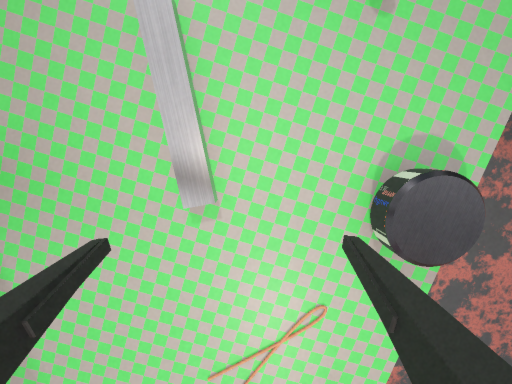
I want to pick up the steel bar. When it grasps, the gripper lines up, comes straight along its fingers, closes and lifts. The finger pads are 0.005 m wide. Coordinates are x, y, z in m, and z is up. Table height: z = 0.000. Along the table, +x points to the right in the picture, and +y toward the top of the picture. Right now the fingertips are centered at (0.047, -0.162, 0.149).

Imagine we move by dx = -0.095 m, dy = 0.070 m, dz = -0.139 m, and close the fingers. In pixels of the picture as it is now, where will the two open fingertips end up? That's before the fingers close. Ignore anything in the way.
(88, 107) and (179, 106)

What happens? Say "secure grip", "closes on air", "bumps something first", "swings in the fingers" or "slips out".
bumps something first
